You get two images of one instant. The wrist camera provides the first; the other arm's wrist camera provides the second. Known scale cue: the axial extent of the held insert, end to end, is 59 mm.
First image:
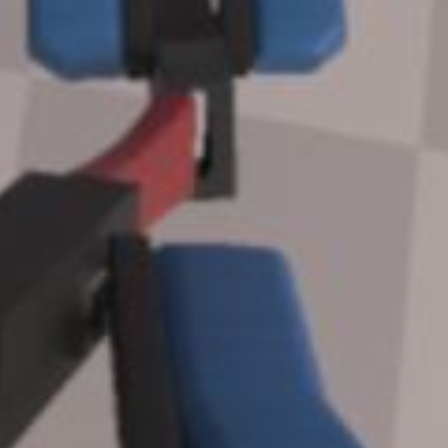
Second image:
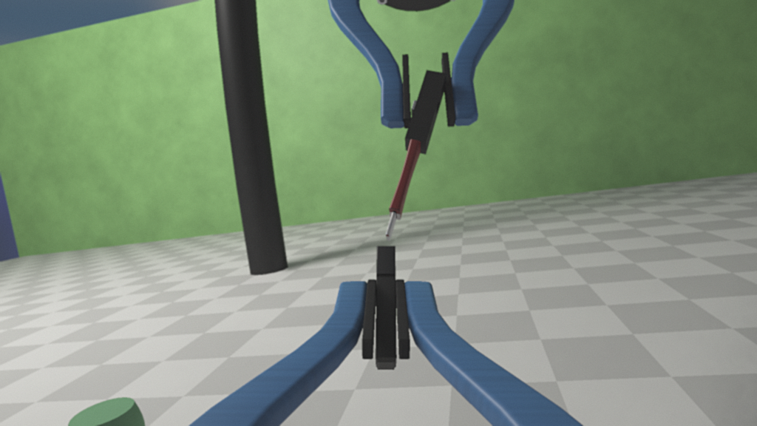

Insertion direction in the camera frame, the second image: [0.00, 0.84, -0.54]
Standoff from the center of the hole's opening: 4 mm
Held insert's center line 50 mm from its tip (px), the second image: (429, 100)
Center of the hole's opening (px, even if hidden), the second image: (386, 253)
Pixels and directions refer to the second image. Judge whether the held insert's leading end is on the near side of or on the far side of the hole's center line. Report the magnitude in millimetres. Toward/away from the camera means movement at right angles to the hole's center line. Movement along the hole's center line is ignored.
Near side, 3 mm
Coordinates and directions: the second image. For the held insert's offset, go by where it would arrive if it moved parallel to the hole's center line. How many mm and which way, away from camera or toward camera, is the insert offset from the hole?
3 mm toward the camera.
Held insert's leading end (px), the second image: (387, 237)
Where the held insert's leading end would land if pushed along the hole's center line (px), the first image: (192, 105)
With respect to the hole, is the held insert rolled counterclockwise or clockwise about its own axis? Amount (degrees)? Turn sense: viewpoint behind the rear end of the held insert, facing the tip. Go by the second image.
Clockwise, 3°
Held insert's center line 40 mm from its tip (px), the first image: (42, 274)
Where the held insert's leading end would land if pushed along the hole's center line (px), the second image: (387, 248)
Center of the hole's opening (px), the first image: (199, 141)
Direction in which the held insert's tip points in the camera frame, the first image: [0.25, -0.12, 0.96]
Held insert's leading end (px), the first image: (195, 123)
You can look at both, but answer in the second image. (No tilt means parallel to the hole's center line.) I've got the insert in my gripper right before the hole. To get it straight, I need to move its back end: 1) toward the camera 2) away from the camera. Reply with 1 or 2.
2
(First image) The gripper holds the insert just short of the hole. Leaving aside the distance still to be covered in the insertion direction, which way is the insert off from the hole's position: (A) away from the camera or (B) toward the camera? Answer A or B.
B
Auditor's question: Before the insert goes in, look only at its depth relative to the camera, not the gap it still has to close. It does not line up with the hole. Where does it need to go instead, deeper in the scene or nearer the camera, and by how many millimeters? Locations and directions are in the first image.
Deeper in the scene, 3 mm
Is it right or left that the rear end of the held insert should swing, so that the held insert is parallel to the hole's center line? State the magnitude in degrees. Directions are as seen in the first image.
Right, 14°
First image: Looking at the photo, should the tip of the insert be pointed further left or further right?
It should be pointed further left.
